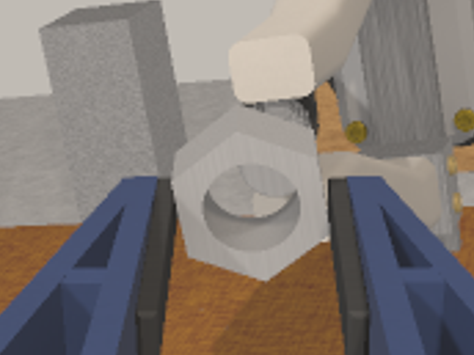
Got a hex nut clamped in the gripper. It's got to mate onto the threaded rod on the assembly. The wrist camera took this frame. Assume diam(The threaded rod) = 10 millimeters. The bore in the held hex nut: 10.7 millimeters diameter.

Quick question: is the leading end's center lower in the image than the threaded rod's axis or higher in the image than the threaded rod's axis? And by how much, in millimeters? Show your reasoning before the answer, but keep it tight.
Leading end at (251, 176), threaded rod at (275, 161)
Gap along the axis ≈ 16.9 mm
Pushed straight on, it lands at (256, 150)
Its miss has a component of 11.2 px toward the top of the picture
Scale that way ≈ 7.58 px/mm
Offset = 11.2 / 7.58 = 1.5 mm
Final answer: 1.5 mm higher
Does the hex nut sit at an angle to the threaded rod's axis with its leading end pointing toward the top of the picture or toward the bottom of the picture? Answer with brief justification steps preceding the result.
Leading end at (251, 176)
10 mm back along its center line: (251, 214)
If it were straight, that would be at (248, 195)
The difference has a component of 20.0 px toward the bottom of the picture
At about 9.05 px/mm, that's 20.0 / 9.05 = 2.2 mm
Its rear end leans asin(2.2 / 10) = 13° that way, so its leading end points toward the top of the picture
Final answer: Up
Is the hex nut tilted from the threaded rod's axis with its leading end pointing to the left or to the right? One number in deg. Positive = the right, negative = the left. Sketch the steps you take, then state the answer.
Leading end at (251, 176)
10 mm back along its center line: (251, 214)
If it were straight, that would be at (248, 195)
The difference has a component of 3.3 px to the right
At about 9.28 px/mm, that's 3.3 / 9.28 = 0.4 mm
Its rear end leans asin(0.4 / 10) = 2° that way, so its leading end points to the left
Final answer: -2
